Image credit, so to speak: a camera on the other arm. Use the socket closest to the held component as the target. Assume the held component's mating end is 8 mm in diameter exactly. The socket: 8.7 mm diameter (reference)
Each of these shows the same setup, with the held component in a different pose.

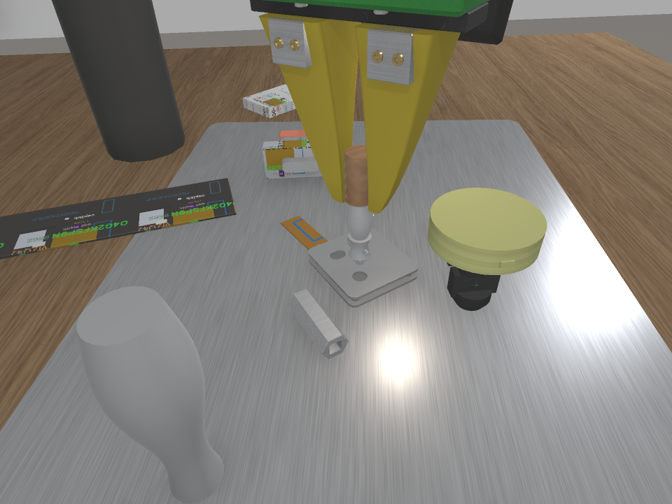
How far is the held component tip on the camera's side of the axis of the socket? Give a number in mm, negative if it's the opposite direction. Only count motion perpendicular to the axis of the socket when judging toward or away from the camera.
0
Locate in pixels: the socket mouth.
(359, 276)
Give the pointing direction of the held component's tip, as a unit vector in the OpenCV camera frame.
[0.03, 0.78, 0.62]

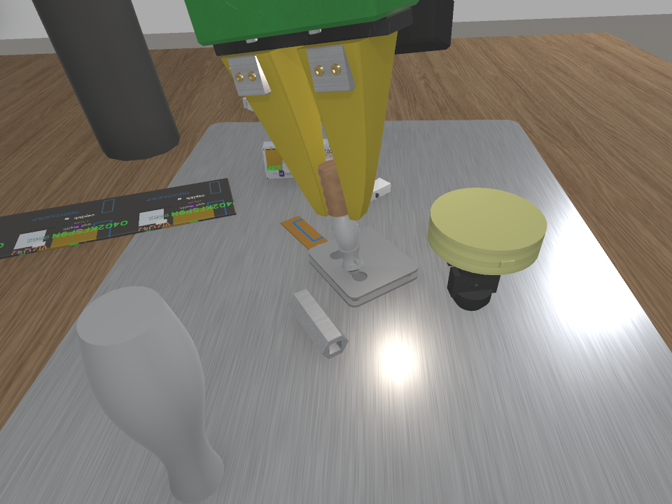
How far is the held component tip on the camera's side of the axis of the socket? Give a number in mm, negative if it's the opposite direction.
-2
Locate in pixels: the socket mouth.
(359, 276)
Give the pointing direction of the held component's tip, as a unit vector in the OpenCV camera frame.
[0.19, 0.83, 0.52]
